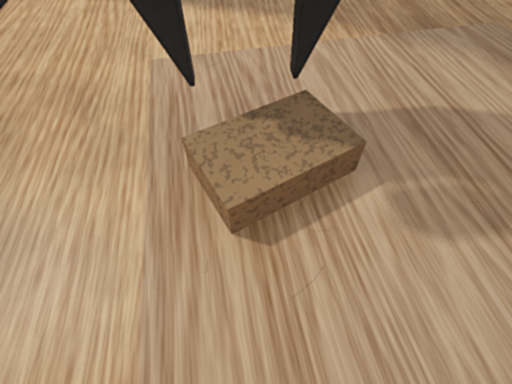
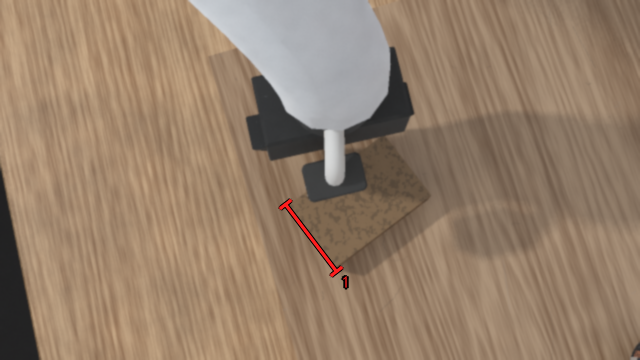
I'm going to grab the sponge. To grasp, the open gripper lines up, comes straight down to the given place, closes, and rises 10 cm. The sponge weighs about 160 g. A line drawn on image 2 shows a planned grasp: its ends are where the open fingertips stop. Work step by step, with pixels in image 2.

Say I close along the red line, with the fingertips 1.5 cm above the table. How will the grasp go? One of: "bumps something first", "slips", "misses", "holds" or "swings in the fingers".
Open fingertips: [285, 204] and [336, 271]
Way in: clear.
The fingers overlap it by 1.4 cm from their tips.
Width at the pads: 6.6 cm
Once gripped, the pads press on it head-on.
Weight: about 160 g
Center of mass: [359, 202], 5.0 cm horizontally from the middle of where it's gripped
The pads can hold that.
Answer: holds
